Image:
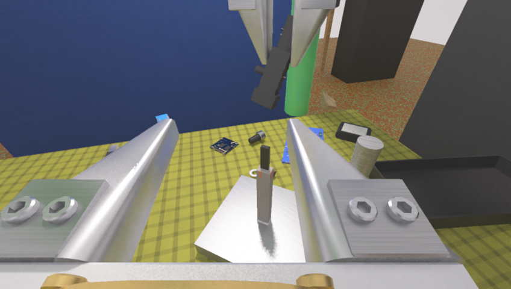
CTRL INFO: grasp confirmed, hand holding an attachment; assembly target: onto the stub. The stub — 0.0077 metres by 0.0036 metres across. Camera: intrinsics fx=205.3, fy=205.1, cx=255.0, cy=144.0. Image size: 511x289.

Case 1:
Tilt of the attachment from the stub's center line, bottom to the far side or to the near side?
Near side
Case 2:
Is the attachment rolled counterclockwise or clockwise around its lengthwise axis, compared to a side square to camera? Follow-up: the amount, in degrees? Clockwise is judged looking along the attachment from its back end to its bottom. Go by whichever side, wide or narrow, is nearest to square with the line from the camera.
Clockwise, 15°
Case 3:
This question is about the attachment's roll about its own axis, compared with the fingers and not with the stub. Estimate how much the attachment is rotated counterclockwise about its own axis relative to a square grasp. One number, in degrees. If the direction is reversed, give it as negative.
3
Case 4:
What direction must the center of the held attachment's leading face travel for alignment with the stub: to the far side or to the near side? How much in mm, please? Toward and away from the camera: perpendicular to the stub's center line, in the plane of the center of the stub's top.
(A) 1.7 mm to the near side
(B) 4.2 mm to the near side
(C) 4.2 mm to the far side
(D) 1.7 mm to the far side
C
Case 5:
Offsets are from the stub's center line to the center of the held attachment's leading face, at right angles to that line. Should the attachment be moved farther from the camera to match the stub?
Yes
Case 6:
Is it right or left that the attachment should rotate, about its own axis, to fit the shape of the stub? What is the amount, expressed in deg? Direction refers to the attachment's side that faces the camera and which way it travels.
0°
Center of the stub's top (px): (265, 146)
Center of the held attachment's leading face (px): (263, 103)
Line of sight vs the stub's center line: 53°
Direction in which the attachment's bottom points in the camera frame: [-0.33, 0.85, 0.42]
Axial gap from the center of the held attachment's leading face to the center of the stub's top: 41.0 mm
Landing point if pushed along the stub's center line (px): (262, 149)
